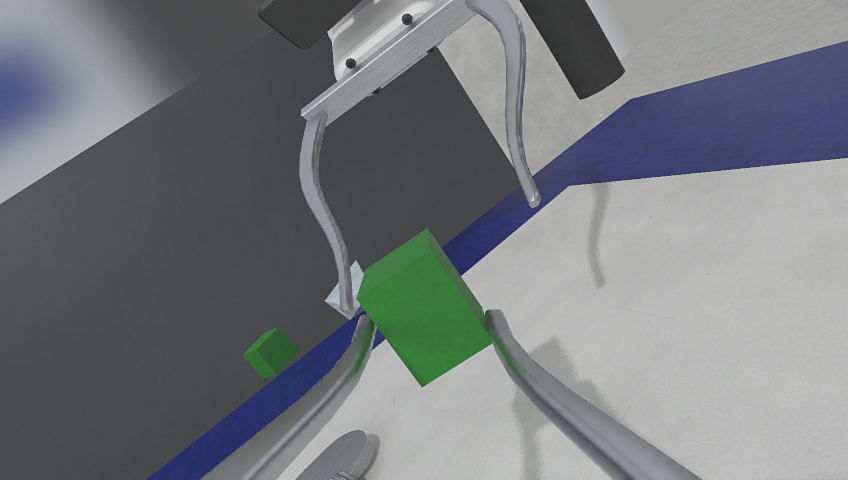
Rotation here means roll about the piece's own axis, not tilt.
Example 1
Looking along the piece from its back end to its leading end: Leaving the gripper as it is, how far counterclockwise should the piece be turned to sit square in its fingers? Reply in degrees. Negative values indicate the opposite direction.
-32

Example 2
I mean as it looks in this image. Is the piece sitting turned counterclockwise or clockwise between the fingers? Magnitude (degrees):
Counterclockwise, 32 deg

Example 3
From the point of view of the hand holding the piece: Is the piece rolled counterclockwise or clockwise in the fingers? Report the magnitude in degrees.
Counterclockwise, 32 deg

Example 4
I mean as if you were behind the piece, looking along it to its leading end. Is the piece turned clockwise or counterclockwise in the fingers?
Counterclockwise
